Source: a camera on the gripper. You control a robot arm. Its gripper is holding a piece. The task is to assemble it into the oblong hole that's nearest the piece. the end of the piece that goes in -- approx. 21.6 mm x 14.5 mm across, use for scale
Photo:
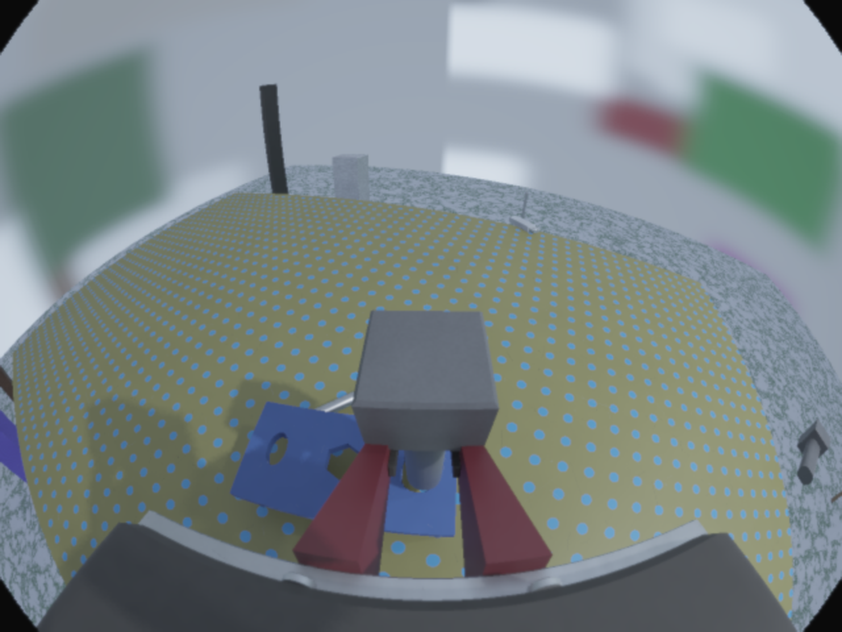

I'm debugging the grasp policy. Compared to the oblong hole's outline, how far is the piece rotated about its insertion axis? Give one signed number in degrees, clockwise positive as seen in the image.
-3°

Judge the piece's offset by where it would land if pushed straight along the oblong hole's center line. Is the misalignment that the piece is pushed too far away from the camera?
No

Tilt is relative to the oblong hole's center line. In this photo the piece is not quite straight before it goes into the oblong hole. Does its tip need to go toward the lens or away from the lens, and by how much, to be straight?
Toward the lens, 2°

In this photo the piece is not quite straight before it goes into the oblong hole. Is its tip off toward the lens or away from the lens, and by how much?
Away from the lens, 2°

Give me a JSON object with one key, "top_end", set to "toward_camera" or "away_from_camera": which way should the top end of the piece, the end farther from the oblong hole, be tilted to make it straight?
{"top_end": "away_from_camera"}

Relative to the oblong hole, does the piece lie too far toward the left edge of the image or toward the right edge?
It lies too far toward the right edge.
